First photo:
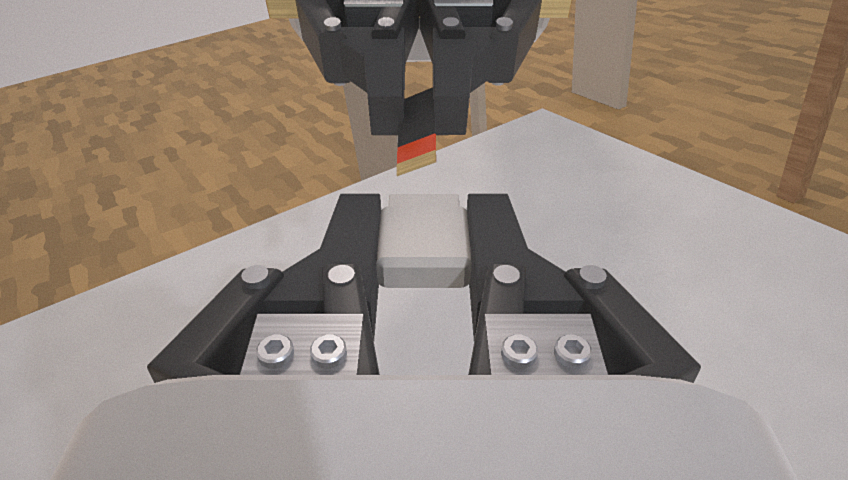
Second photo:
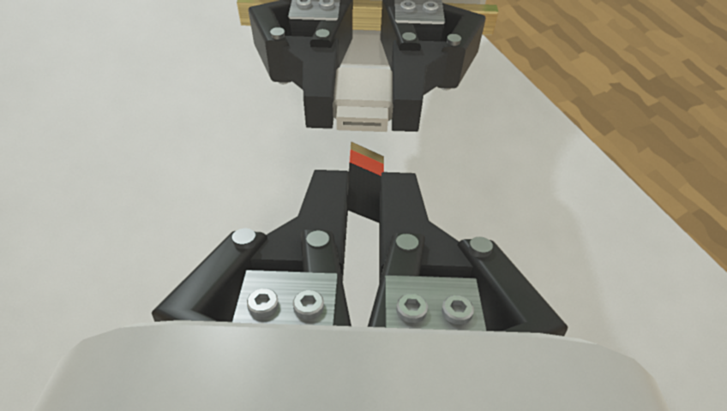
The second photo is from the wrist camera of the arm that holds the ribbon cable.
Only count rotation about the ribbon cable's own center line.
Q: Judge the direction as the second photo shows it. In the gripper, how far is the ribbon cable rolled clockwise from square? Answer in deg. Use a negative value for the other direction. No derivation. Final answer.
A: 26.2
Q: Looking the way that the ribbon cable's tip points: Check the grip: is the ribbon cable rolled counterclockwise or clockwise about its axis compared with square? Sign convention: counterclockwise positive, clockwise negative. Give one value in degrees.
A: -26.2
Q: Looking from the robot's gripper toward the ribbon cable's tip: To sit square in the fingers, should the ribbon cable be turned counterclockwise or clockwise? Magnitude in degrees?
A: counterclockwise, 26.2 deg
